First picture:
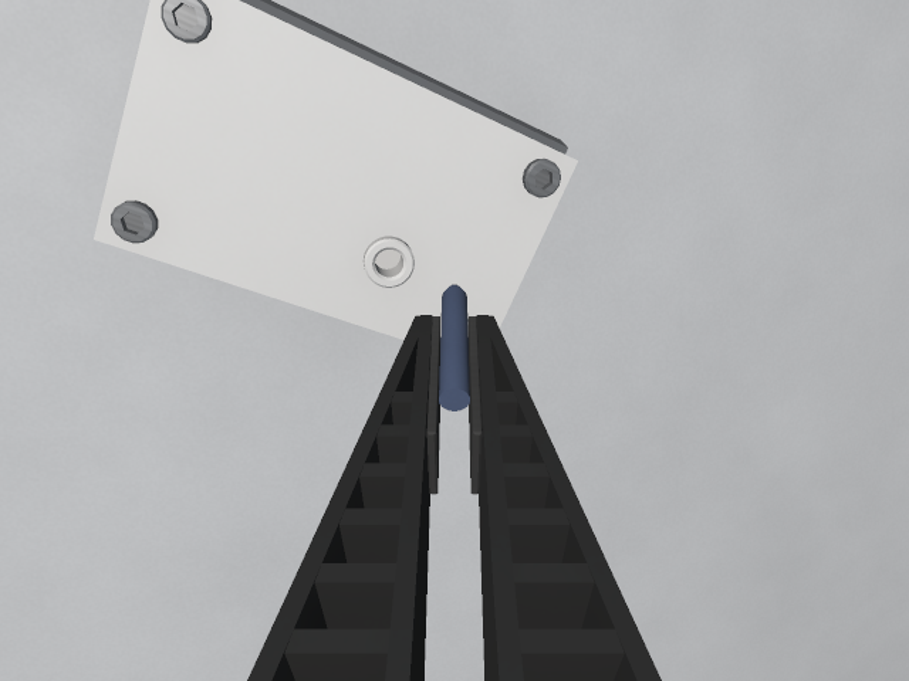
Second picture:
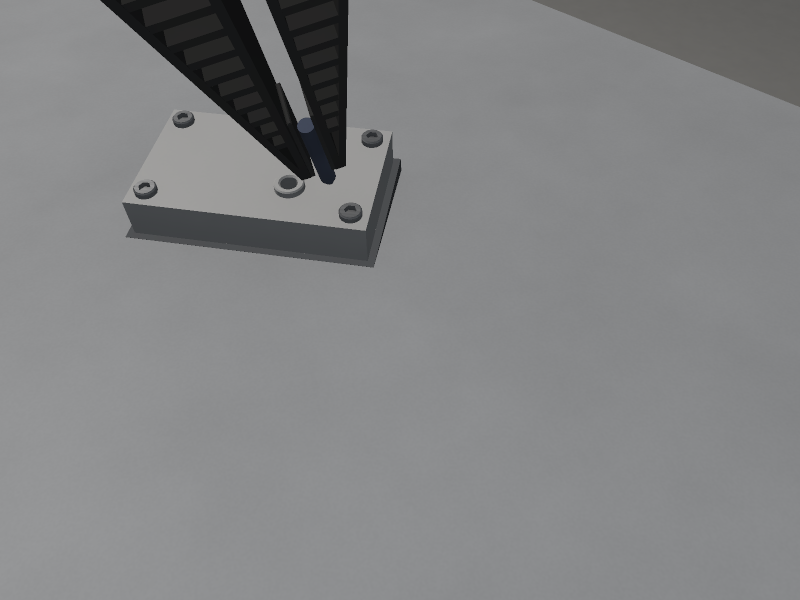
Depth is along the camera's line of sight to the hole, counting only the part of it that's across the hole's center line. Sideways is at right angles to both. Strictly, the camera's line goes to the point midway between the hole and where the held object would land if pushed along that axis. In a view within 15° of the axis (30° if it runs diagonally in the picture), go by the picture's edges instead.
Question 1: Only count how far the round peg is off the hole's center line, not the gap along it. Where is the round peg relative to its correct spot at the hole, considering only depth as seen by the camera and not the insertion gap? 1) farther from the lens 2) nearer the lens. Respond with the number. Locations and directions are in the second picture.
2
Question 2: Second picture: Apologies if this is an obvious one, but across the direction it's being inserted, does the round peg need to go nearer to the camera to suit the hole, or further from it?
further
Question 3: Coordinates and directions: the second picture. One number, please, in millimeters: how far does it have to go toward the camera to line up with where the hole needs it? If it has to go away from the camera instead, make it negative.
-4.1 mm
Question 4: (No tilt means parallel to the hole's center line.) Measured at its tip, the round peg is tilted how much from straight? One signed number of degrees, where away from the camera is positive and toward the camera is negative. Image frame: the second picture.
+17°
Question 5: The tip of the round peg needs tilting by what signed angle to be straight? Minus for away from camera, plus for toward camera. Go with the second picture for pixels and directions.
+17°
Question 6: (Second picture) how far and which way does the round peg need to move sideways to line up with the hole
12.0 mm left
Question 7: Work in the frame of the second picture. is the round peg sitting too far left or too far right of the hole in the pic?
too far right
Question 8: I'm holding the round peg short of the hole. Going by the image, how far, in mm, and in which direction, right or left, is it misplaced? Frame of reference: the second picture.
12.0 mm, right
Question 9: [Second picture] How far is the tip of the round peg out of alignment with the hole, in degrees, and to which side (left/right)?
9 degrees, right
